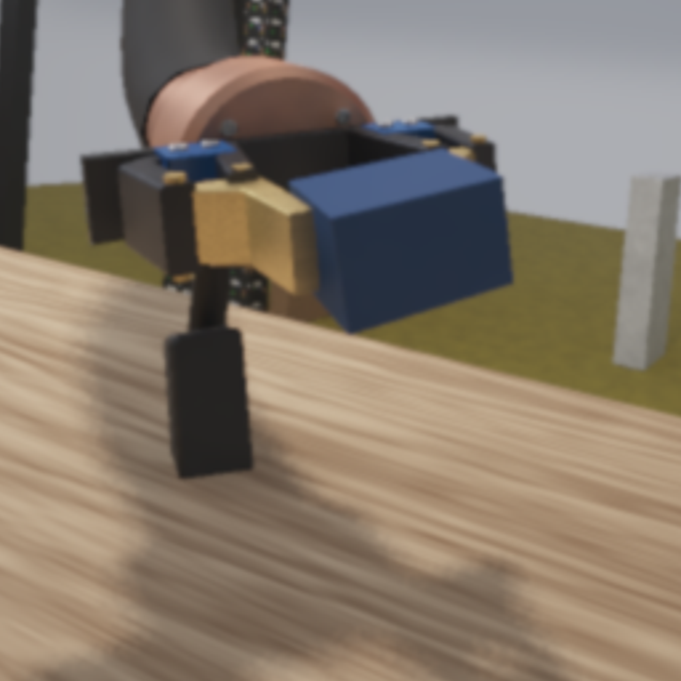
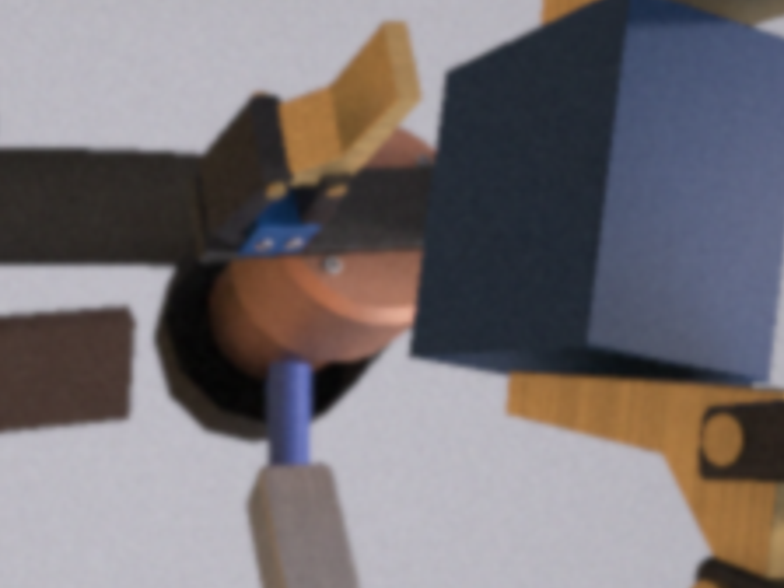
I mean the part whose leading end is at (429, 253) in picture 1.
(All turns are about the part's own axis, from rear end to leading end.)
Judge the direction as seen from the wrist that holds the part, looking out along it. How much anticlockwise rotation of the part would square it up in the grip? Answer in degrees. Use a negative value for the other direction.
5

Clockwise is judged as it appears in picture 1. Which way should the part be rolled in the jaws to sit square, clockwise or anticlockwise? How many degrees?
clockwise, 5°

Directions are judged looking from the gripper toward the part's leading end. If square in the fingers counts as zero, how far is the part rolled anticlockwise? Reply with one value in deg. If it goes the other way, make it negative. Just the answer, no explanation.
-5
